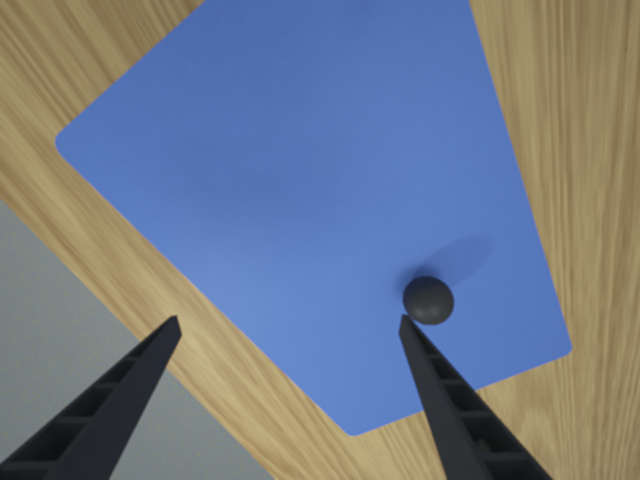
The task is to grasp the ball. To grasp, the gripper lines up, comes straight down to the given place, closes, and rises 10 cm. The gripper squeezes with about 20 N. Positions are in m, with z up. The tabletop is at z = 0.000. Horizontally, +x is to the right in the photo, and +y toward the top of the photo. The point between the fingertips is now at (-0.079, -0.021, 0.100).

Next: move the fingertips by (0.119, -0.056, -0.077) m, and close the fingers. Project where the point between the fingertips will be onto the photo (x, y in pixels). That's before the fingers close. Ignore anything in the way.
(445, 307)

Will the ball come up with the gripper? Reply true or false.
true

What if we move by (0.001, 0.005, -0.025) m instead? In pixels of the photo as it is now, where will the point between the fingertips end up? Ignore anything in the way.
(295, 284)

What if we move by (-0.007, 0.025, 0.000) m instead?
(273, 281)

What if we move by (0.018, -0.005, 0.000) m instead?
(329, 332)

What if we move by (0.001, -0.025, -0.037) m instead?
(298, 312)
